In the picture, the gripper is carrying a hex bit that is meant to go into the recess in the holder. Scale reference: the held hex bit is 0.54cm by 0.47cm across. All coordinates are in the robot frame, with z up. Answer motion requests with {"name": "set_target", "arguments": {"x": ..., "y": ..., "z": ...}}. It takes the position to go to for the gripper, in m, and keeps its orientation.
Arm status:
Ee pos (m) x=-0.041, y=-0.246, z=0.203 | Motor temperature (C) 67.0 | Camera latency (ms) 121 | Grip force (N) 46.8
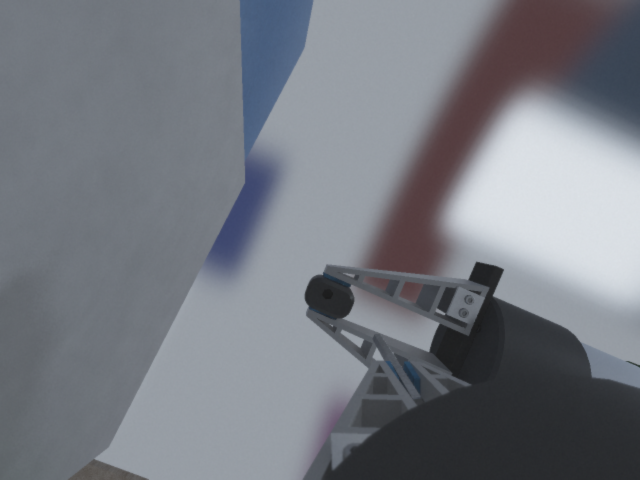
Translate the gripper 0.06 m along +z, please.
{"name": "set_target", "arguments": {"x": -0.041, "y": -0.246, "z": 0.263}}
